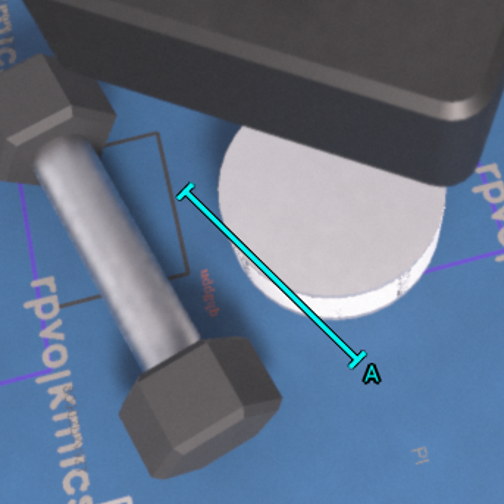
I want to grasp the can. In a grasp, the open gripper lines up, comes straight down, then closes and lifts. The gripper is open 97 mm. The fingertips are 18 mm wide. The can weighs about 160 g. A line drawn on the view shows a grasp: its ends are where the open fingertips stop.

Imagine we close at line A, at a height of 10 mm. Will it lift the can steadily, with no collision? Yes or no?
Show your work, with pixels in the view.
Open fingertips: (185, 191) and (357, 359)
Way in: clear.
The fingers overlap it by 25 mm from their tips.
They meet a corner or a slope.
That's too steep for friction to hold.
Answer: No
